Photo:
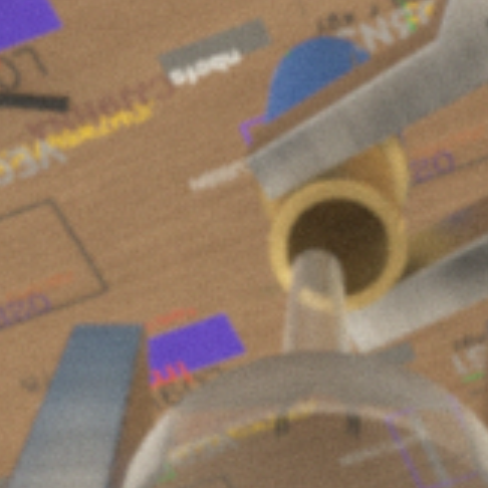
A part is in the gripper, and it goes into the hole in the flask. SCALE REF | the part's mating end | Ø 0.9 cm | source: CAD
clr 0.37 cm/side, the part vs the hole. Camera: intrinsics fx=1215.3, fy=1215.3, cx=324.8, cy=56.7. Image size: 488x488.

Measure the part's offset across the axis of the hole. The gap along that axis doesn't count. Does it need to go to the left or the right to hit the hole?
right
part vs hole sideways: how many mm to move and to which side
3.4 mm, right
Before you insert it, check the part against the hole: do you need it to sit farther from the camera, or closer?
Farther
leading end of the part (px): (316, 273)
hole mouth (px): (338, 248)
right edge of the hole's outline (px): (390, 246)
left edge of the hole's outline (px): (285, 250)
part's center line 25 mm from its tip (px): (316, 345)
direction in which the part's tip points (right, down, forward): [-0.01, -0.18, 0.98]
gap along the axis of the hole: 14.5 mm
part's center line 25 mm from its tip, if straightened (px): (316, 345)
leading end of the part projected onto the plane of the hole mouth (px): (315, 241)
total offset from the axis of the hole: 3.7 mm
